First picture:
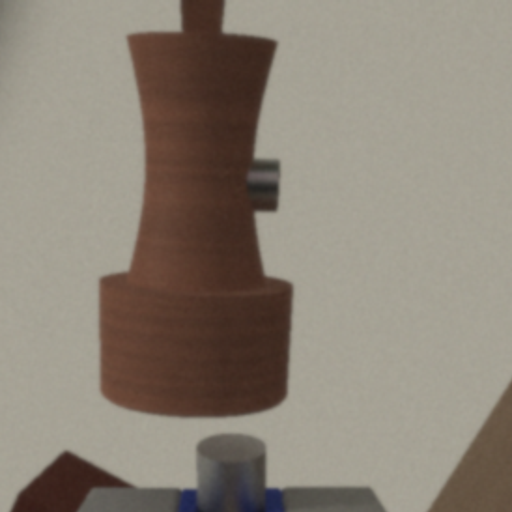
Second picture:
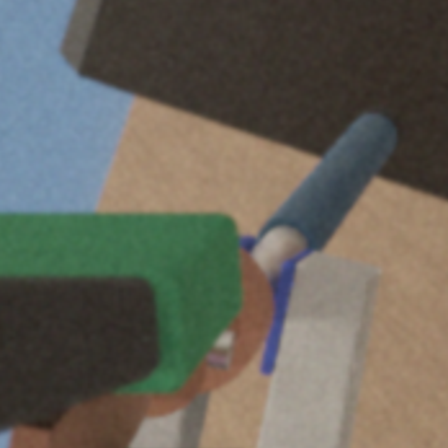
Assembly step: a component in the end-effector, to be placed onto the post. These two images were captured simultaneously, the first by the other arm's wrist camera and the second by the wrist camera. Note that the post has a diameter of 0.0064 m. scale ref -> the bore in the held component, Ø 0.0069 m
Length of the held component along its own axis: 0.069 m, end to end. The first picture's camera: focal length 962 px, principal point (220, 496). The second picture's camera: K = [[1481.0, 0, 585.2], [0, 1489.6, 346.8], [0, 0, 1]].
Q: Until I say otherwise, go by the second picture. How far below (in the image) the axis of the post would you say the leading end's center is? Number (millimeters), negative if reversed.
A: -1.8

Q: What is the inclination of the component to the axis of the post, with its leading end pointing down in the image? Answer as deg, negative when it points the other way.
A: 6

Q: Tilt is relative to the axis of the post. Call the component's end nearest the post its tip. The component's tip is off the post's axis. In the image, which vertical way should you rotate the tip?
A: Up

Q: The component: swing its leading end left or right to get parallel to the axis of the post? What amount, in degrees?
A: 4 degrees right

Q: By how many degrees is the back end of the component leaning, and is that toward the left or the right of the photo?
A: 4°, toward the right.

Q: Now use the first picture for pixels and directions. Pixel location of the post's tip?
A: (231, 447)

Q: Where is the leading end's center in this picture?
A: (193, 393)

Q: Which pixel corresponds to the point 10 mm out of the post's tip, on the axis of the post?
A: (230, 342)

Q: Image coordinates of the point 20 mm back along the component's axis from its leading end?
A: (199, 159)

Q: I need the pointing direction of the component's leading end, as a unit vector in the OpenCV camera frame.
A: [-0.03, 0.94, 0.34]

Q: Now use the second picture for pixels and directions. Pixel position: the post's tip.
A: (238, 307)

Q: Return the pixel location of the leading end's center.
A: (203, 305)

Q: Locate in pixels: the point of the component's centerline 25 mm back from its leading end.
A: (155, 350)

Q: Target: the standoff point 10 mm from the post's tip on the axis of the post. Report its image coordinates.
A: (218, 333)

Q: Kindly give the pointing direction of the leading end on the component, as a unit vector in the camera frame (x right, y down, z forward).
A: [-0.06, -0.21, 0.98]

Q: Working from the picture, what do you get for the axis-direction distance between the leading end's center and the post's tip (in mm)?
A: 4.8

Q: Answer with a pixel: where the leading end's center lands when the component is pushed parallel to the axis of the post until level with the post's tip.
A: (213, 293)

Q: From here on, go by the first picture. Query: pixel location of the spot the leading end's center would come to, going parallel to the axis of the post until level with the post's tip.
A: (195, 442)

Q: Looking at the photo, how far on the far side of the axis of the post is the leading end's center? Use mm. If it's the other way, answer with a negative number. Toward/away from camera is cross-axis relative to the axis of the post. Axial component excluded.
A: 1.1

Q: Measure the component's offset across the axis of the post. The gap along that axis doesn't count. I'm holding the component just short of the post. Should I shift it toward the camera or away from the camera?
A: I should shift it toward the camera.
